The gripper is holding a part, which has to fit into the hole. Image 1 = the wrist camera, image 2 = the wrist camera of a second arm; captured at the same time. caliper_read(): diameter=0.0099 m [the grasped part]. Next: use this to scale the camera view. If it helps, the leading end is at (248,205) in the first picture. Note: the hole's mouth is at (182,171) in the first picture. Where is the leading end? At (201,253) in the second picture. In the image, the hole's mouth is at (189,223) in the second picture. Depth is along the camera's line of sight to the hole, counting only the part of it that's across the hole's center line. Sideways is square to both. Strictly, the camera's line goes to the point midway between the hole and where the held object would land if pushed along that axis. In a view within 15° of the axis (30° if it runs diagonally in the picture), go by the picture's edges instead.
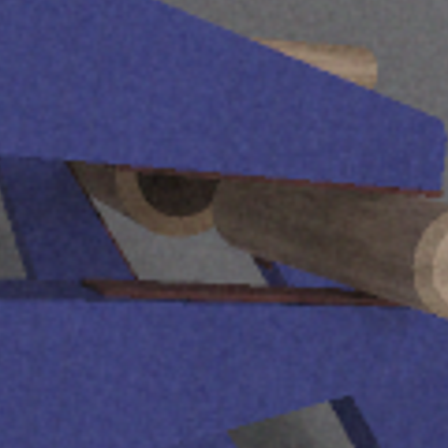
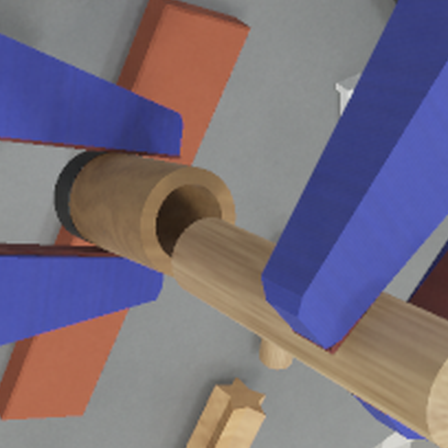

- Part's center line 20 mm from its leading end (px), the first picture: (335,229)
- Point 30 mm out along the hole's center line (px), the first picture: (281,214)
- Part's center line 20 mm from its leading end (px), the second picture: (300,305)
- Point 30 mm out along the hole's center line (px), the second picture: (335,267)
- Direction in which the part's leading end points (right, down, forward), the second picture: [-0.51, -0.18, 0.84]
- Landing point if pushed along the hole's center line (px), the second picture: (160,239)
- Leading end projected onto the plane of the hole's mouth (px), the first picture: (216,191)

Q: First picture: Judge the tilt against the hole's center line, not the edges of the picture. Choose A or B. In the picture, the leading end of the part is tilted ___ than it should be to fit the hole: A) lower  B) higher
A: A

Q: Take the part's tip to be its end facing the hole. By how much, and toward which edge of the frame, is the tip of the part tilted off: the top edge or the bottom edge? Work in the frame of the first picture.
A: 4.0° toward the bottom edge

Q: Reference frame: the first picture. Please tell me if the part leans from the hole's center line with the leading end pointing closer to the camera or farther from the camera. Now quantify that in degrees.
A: 3.1° closer

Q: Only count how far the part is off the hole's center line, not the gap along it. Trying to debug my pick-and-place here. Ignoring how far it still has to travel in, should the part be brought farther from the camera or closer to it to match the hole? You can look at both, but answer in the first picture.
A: Closer
